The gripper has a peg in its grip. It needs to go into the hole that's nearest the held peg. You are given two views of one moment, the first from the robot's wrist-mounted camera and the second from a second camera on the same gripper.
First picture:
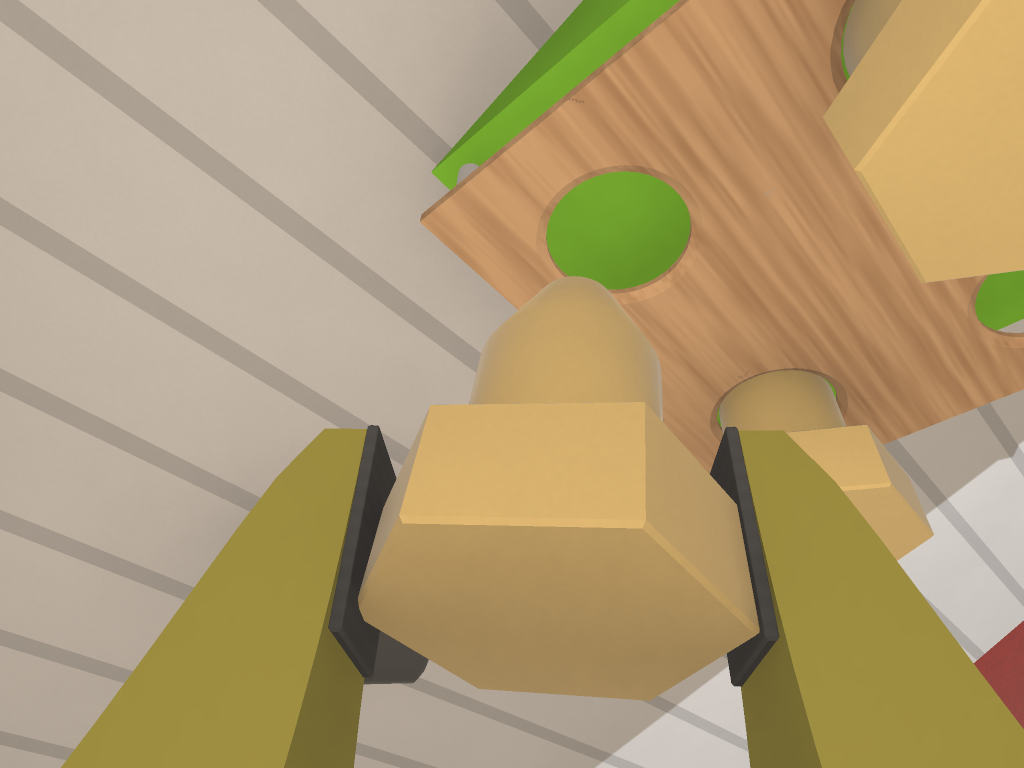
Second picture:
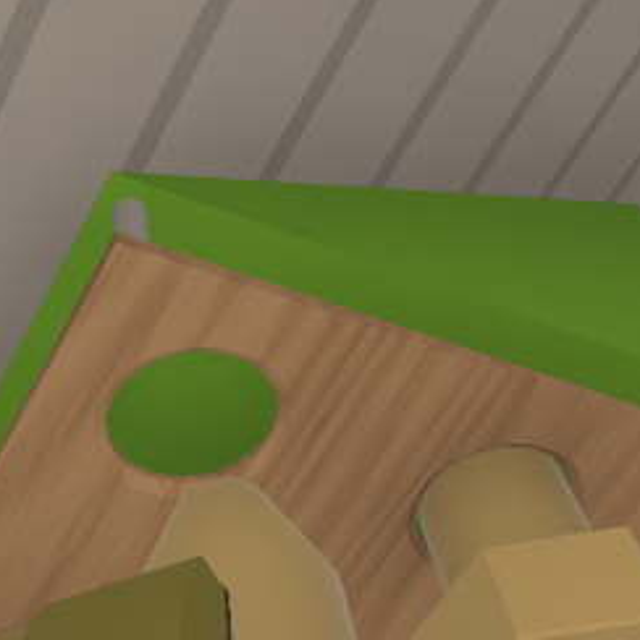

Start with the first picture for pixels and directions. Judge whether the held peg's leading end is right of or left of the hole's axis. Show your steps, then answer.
Tip at [575, 307], hole at [618, 241]
Gap along the axis ≈ 24.2 mm
Pushed straight in, it lands at [572, 218]
Its miss has a component of 44.3 px left
Scale that way ≈ 5.69 px/mm
Offset = 44.3 / 5.69 = 7.8 mm
Answer: left
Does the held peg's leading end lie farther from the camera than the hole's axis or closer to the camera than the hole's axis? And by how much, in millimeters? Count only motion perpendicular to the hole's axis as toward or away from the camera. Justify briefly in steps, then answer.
The first picture: tip at [575, 307], hole at [618, 241]
The second picture: tip at [221, 514], hole at [193, 425]
Let g be the gap along the axis, d the offset away from the first picture's camera, and s the offset to the right in the first picture
s ≈ -7.8 mm
In the first picture it looks 8.9 mm out along the axis: 0.57 g + 0.82 d + 0.04 s = 8.9
In the second picture it looks 1.9 mm across the axis (right is positive): -0.91 d + 0.41 s = 1.9
Solving: g = 24.2 mm, d = -5.6 mm
Answer: closer, 5.6 mm
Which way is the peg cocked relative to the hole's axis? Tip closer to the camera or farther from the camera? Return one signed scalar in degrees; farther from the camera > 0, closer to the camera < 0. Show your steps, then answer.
Tip at [575, 307]
50 mm back along its center line: [544, 619]
If it were straight, that would be at [587, 624]
The difference has a component of 5.1 px closer to the camera
At about 4.53 px/mm, that's 5.1 / 4.53 = 1.1 mm
Its back end leans asin(1.1 / 50) = 1° that way, so its tip points farther from the camera
Answer: 1
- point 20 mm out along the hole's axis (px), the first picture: [626, 313]
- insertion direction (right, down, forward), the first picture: [0.04, -0.72, 0.69]
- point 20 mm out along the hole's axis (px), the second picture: [210, 539]
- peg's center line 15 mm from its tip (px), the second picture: [236, 616]
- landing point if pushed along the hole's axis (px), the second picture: [199, 375]
